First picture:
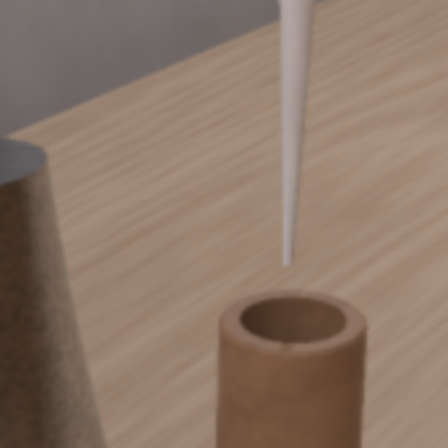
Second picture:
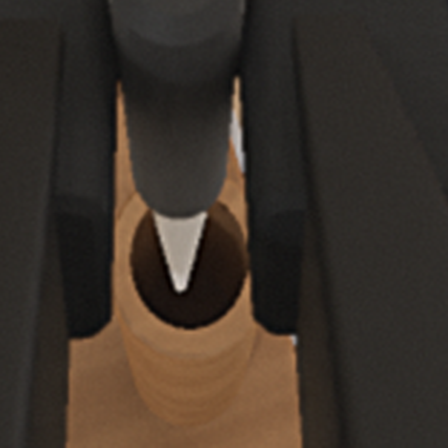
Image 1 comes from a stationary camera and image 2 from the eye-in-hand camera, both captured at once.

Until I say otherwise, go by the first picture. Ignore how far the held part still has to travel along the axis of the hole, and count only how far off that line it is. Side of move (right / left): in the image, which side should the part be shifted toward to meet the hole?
Right

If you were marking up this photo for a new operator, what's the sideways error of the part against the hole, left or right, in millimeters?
Left, 0.8 mm

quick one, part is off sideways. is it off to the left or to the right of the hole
to the left

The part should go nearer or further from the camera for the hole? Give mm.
Nearer, 2.9 mm.
